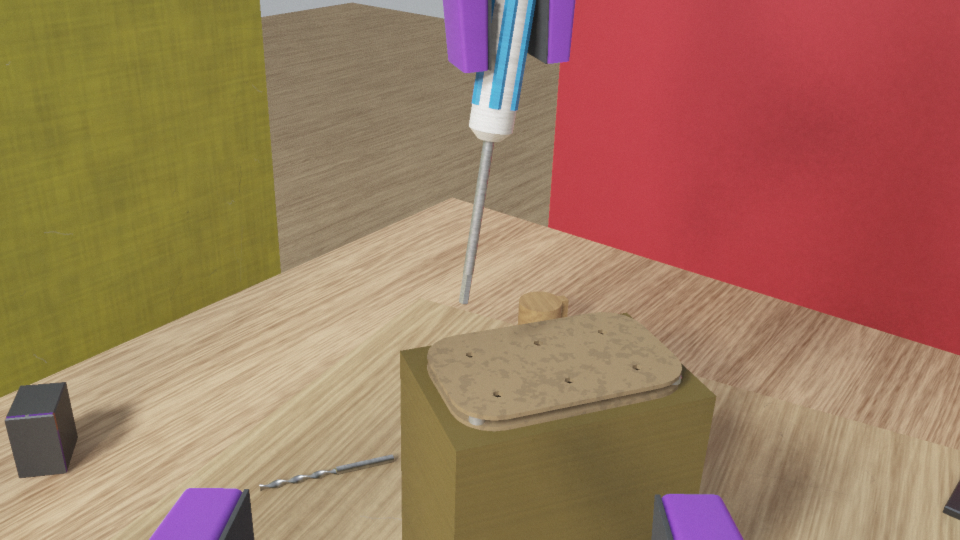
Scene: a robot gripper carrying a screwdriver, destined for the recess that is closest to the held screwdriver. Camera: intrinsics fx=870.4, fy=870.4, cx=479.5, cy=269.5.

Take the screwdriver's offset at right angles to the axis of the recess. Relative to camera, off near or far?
Near
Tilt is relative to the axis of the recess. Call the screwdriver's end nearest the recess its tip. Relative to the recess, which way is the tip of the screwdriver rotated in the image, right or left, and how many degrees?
Left, 6.9 degrees
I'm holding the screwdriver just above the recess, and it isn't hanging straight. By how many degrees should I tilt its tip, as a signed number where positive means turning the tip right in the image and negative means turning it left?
6.9°
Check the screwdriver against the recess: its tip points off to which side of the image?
Left
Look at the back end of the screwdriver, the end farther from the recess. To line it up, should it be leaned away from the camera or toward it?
Toward it
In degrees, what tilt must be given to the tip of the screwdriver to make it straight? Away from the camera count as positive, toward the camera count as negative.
+7.1°
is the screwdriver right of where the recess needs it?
no
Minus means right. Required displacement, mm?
-2.9 mm
